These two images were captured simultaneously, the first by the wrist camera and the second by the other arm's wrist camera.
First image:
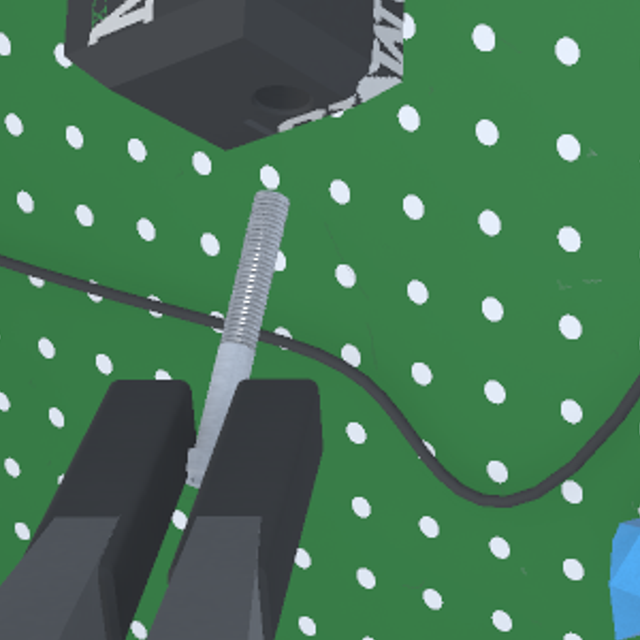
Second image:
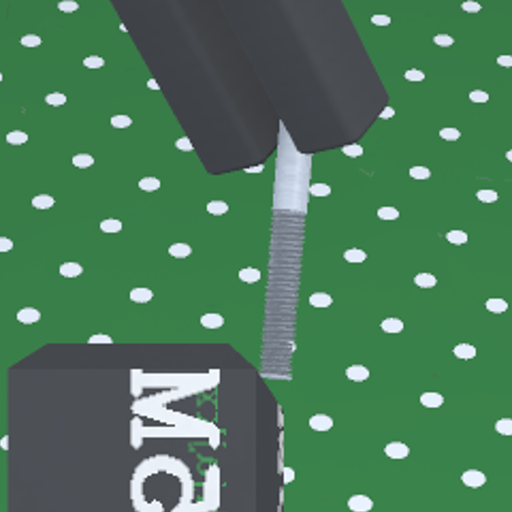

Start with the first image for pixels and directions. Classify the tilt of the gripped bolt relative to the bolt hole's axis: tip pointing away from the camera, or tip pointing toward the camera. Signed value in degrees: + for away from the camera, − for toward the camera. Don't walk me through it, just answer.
1.5
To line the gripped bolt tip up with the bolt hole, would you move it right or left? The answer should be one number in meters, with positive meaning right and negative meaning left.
0.0005
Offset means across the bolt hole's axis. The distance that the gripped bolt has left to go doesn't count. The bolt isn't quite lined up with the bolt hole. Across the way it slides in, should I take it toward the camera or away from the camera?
toward
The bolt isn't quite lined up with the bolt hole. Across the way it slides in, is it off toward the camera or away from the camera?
away
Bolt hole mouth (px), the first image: x=282, y=100
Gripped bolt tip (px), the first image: x=272, y=198
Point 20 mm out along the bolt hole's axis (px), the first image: x=272, y=346
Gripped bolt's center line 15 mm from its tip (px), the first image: x=234, y=362
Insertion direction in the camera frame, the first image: [-0.01, -0.96, 0.28]
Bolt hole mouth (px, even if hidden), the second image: x=125, y=367
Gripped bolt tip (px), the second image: x=274, y=378
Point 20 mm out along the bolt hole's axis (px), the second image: x=125, y=118
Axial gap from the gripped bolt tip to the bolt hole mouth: 0.0013 m
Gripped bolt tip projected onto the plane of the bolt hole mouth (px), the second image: x=274, y=393
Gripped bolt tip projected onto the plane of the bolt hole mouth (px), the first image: x=273, y=184
